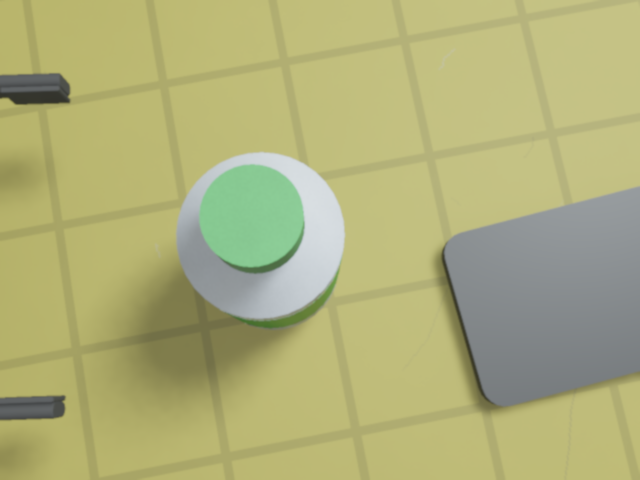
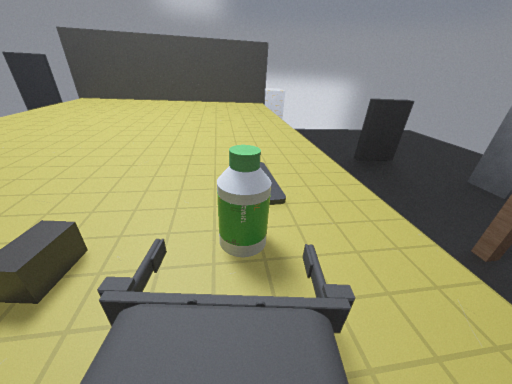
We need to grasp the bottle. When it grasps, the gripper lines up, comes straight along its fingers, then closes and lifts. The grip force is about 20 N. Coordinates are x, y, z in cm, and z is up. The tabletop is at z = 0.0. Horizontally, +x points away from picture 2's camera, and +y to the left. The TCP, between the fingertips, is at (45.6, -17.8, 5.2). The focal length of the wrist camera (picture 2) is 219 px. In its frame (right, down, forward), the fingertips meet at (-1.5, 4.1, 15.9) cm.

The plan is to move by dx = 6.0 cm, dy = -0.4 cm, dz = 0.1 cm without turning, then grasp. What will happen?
It's held firmly, and lifts cleanly.

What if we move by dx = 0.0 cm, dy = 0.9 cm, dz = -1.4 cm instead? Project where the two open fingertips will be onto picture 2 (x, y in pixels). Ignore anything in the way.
(157, 258) and (289, 263)

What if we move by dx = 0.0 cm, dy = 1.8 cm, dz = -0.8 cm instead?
(142, 252) and (277, 257)

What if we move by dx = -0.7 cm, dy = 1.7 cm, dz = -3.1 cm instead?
(146, 281) and (276, 286)

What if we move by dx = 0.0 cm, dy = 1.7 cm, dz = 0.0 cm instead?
(142, 244) and (280, 249)

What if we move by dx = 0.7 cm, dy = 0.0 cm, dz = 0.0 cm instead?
(169, 238) and (301, 243)

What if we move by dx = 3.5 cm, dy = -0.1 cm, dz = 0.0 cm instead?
(182, 216) and (297, 221)

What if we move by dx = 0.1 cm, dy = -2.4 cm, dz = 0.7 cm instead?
(198, 237) and (337, 242)

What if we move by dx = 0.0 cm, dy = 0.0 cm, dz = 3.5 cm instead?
(157, 204) and (311, 210)
